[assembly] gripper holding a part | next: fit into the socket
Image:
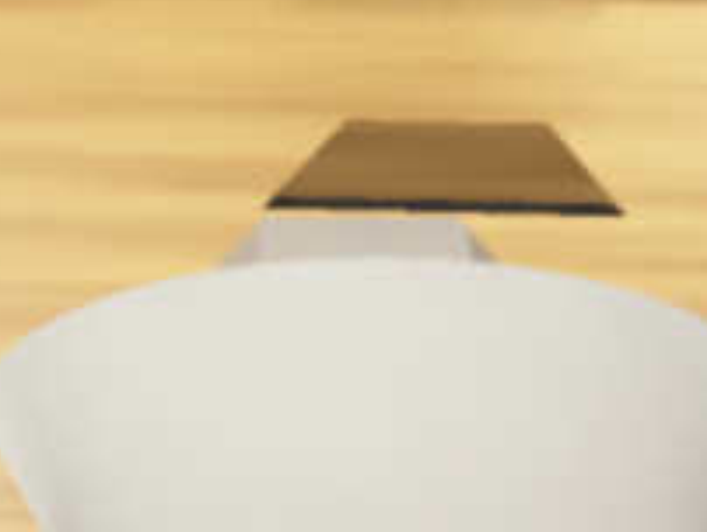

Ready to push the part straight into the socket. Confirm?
No. Swing the part's tail end 2° toward the viewer, pivoting on its tip. Shift the part 0.72 cm to the right and 0.12 cm away from the viewer. Then push it straight in.
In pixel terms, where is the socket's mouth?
(445, 167)
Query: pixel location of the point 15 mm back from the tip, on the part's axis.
(376, 405)
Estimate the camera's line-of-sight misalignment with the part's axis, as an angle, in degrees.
40
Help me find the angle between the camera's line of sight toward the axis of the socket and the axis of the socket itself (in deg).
35
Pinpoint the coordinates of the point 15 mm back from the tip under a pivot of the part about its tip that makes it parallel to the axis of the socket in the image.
(369, 399)
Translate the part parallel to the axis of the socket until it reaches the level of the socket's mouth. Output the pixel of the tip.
(355, 162)
